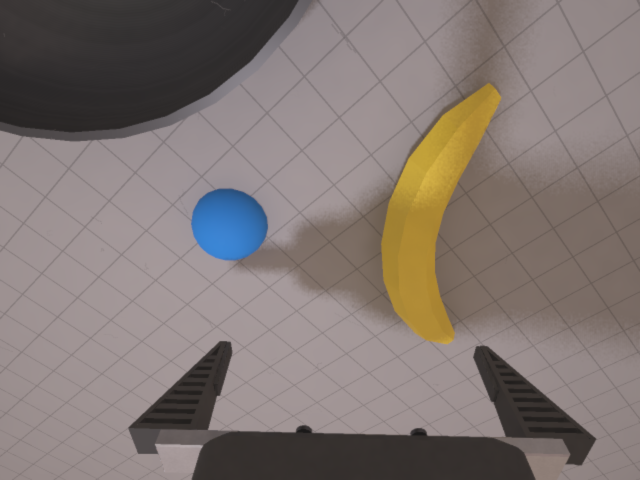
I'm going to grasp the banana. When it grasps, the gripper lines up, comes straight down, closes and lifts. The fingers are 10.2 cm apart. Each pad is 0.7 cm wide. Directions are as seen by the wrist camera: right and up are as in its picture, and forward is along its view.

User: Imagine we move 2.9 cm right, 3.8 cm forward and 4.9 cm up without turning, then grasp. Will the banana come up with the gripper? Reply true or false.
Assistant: true
